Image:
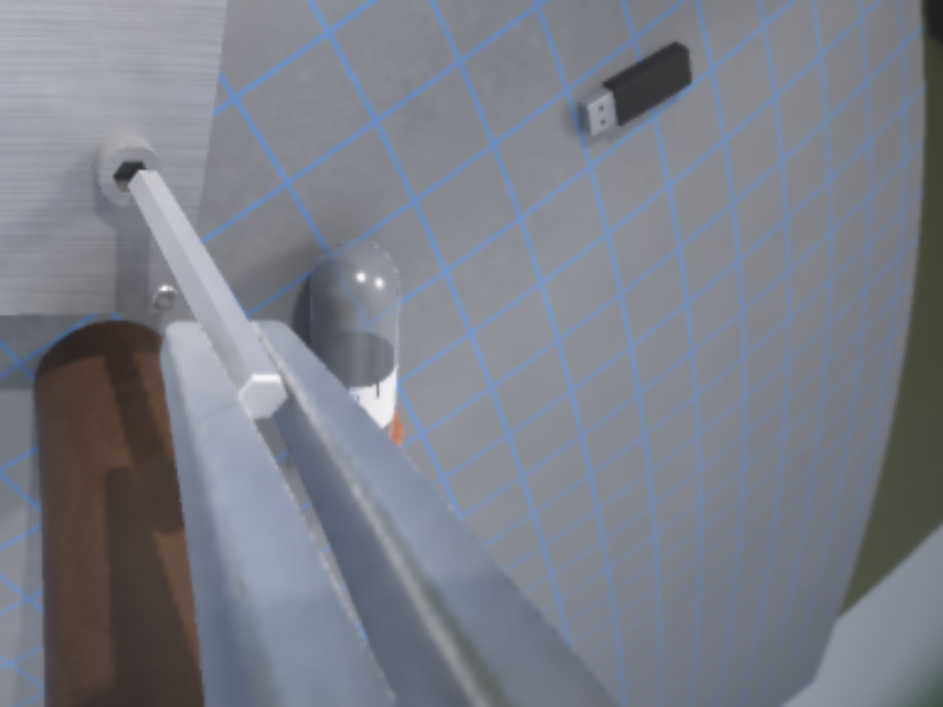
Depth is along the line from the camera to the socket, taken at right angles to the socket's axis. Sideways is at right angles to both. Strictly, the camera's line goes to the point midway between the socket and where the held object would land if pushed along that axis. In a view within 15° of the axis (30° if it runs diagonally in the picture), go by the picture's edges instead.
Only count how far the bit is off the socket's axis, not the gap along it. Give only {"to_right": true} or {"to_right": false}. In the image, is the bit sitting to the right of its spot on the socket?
{"to_right": true}
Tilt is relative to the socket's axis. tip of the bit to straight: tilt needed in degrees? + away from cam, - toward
-6°
